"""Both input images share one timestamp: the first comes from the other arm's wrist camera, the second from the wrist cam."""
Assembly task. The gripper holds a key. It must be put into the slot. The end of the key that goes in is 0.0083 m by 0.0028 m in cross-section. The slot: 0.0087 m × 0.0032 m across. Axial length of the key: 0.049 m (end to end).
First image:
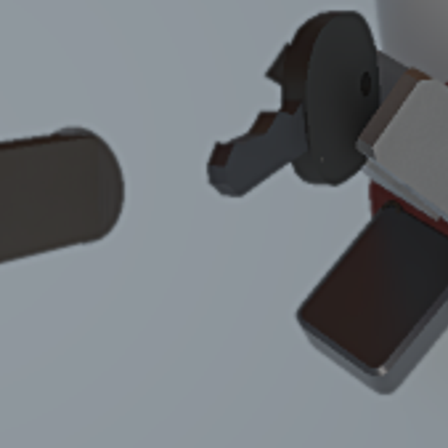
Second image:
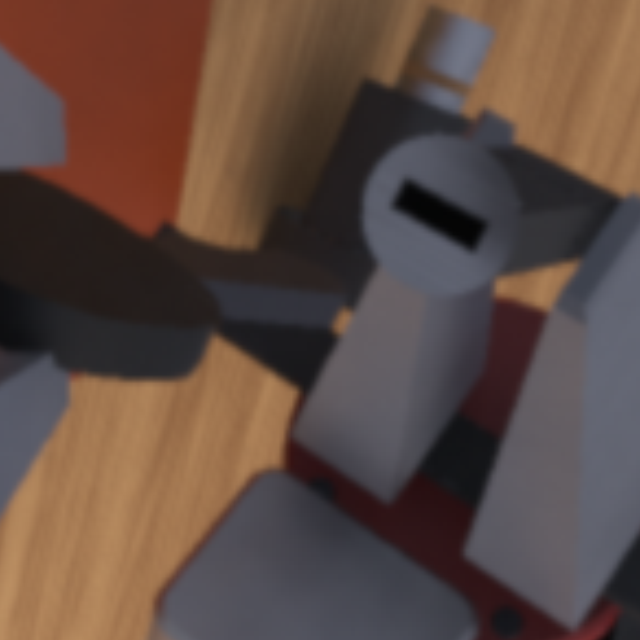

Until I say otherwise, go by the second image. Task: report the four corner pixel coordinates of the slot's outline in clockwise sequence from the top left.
(405, 176), (490, 222), (474, 254), (389, 207)
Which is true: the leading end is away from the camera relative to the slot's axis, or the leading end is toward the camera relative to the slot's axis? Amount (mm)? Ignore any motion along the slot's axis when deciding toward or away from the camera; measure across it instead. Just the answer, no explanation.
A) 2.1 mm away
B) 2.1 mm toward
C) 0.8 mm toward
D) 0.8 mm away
A
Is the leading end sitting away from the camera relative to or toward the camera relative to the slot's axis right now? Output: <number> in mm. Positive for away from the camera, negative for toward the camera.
2.1
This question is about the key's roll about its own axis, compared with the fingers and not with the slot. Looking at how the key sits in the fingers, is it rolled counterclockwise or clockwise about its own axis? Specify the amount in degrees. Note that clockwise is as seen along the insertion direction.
Clockwise, 27°
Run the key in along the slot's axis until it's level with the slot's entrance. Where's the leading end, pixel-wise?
(426, 268)
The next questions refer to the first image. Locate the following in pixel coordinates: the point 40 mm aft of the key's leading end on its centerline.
(344, 90)
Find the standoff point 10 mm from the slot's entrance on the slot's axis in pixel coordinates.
(125, 176)
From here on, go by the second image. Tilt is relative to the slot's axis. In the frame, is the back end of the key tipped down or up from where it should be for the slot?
up
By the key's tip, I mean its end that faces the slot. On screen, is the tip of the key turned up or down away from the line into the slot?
down
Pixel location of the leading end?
(321, 287)
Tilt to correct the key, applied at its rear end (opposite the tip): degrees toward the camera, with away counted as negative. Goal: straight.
9°
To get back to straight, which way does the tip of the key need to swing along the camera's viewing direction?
Away from the camera
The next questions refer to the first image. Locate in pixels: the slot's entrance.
(75, 185)
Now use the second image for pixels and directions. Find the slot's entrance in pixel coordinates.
(439, 214)
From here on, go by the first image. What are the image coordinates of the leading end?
(216, 174)
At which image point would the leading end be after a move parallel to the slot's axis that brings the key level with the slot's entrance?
(108, 198)
